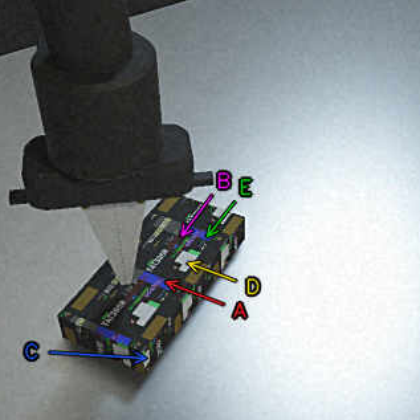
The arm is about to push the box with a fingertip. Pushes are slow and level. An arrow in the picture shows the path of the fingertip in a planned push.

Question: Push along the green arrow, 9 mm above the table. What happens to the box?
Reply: It slides along with almost no turn.
